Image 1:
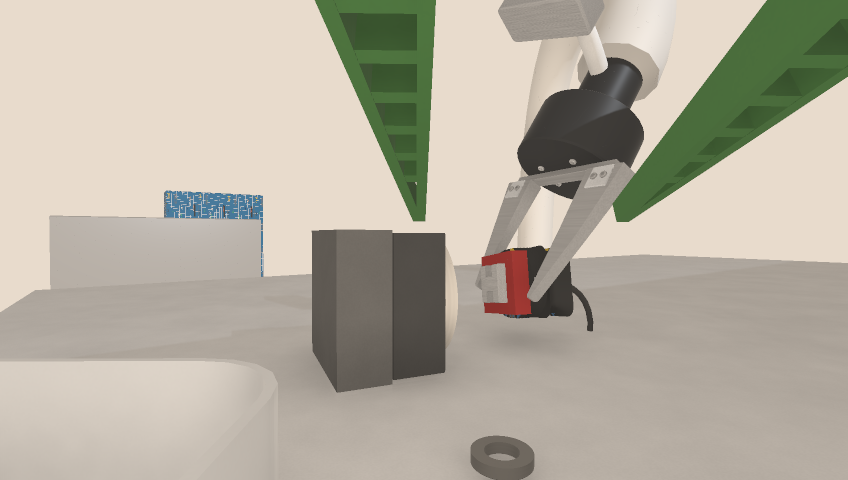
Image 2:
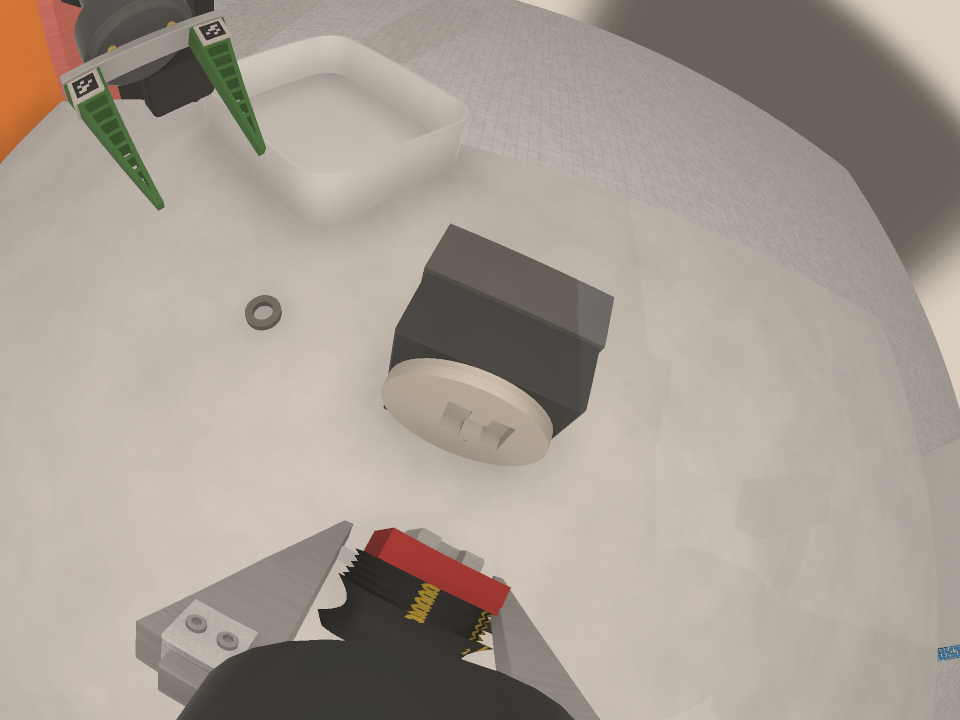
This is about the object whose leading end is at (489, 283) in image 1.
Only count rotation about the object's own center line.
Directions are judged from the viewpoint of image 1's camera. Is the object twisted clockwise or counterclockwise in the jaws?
Counterclockwise
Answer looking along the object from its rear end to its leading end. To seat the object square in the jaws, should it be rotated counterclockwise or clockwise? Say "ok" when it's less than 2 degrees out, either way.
Counterclockwise
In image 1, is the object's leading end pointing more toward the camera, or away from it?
Toward
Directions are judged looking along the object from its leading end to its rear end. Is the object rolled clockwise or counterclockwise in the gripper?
Counterclockwise
